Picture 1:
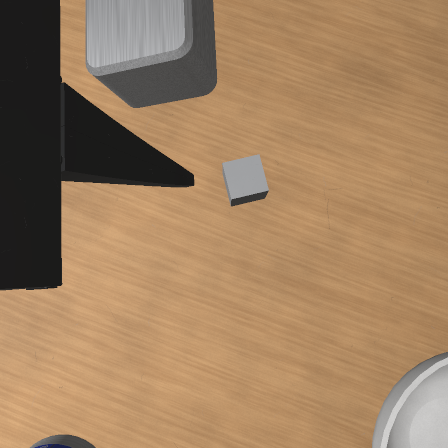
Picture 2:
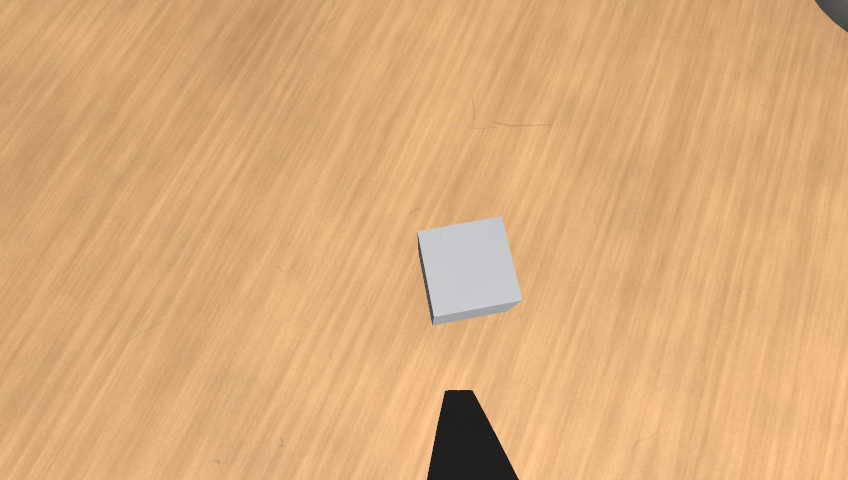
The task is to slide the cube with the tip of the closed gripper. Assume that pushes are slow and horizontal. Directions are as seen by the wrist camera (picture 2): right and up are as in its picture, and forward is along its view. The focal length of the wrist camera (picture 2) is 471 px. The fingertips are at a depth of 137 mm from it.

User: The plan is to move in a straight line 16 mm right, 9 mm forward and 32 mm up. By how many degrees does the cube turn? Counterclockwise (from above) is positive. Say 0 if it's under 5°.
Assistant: 29

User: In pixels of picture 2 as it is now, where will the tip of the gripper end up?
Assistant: [507, 287]

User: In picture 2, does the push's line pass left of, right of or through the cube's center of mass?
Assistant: Right of it

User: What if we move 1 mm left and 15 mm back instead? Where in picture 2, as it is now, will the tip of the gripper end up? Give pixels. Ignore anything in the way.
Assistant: [456, 418]

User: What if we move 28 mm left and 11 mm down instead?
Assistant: [361, 436]
